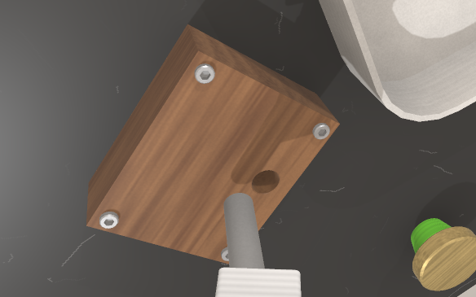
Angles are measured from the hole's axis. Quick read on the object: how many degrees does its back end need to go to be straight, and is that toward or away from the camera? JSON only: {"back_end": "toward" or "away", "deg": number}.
{"back_end": "away", "deg": 3.2}
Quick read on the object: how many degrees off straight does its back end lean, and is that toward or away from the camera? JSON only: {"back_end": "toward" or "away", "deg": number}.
{"back_end": "toward", "deg": 3.2}
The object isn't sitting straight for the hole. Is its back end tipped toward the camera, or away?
Toward
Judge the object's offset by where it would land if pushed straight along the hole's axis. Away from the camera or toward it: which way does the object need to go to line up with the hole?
away
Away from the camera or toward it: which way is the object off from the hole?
toward
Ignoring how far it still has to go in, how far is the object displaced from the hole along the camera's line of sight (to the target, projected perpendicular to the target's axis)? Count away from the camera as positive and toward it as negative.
-4 mm
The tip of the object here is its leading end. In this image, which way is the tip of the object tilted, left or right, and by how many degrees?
Right, 7.2 degrees
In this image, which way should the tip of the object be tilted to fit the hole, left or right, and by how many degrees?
Left, 7.2 degrees
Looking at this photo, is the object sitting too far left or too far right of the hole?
It's sitting too far left.
